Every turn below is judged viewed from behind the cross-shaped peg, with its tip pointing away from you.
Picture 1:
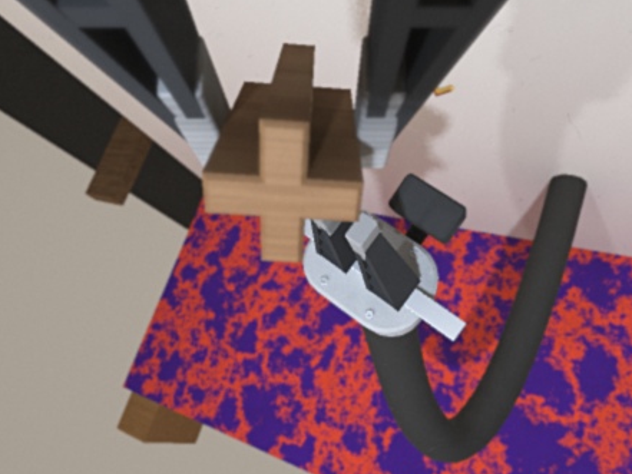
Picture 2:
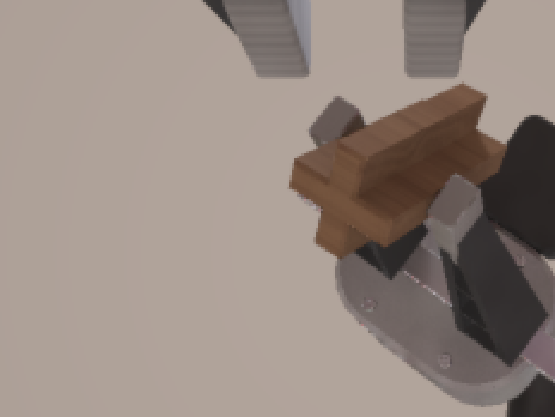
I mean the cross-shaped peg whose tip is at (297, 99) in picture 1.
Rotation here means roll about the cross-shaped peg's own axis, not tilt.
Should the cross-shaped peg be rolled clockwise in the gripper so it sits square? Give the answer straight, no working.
No

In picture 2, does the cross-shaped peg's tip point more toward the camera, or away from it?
Toward

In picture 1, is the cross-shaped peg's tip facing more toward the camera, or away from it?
Away
